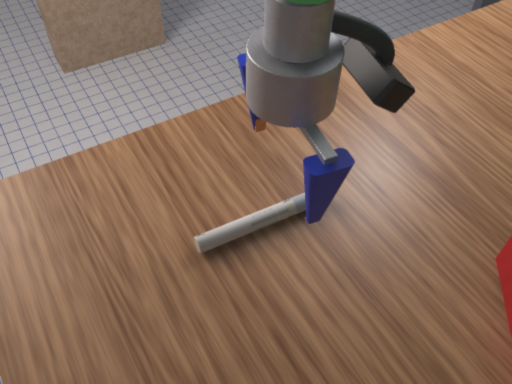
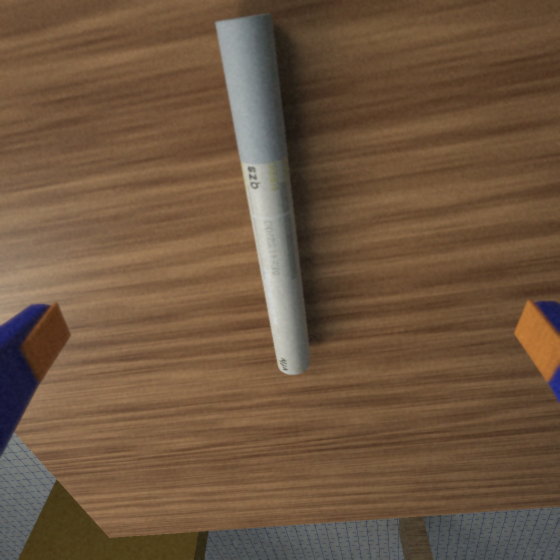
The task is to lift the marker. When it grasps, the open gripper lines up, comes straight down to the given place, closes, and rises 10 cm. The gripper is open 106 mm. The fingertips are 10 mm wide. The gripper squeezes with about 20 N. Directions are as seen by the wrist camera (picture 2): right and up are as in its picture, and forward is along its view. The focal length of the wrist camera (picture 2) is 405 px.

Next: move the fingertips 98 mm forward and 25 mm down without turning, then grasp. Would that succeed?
Yes.
